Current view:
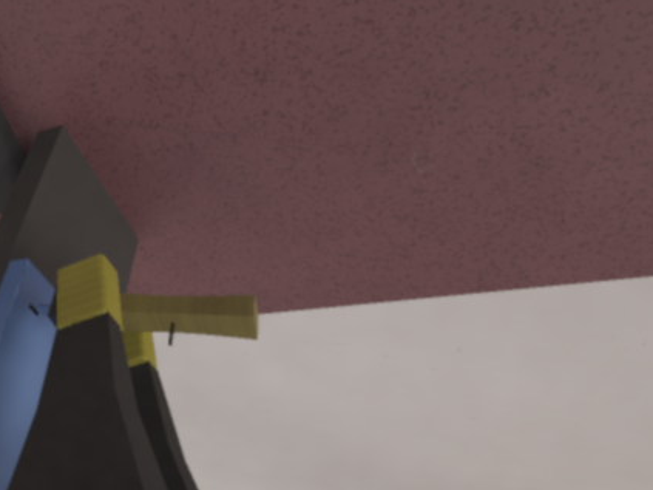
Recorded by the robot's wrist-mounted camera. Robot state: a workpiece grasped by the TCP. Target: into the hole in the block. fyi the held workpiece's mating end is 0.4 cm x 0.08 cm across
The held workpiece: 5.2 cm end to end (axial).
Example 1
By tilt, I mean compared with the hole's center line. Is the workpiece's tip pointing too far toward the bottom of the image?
No
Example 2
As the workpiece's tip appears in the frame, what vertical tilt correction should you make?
Tip tilted down
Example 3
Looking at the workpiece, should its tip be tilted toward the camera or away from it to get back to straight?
away
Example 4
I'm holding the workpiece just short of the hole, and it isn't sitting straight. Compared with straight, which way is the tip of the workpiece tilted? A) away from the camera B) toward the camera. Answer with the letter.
B
